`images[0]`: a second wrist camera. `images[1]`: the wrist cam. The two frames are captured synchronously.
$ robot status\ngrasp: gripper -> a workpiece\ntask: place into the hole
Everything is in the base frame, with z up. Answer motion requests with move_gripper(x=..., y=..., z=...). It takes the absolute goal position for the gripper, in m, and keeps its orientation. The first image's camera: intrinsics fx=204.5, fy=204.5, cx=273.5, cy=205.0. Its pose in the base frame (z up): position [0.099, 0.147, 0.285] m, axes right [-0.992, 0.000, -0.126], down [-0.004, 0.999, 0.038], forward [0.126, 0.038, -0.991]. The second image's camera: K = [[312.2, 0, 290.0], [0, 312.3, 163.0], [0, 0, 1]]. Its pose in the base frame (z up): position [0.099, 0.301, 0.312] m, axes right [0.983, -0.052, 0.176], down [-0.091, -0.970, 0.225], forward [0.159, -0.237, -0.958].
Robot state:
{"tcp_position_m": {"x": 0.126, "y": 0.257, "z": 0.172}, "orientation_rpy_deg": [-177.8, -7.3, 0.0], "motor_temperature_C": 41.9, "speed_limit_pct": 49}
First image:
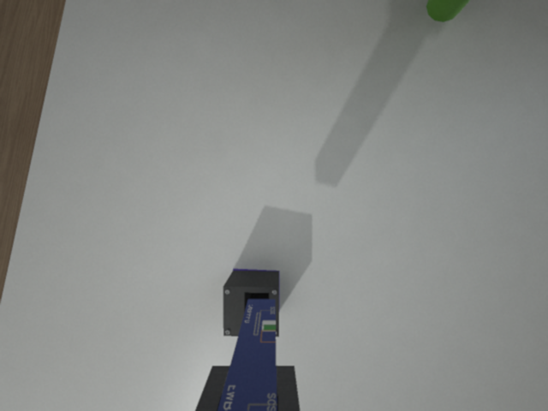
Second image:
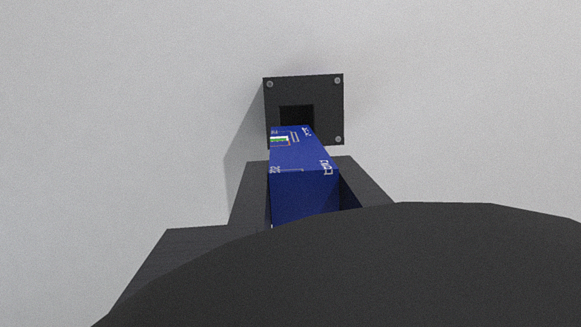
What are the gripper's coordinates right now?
{"x": 0.126, "y": 0.257, "z": 0.172}
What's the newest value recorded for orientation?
[-177.8, -7.3, 0.0]
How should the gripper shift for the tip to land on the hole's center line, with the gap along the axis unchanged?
move_gripper(x=0.134, y=0.268, z=0.173)
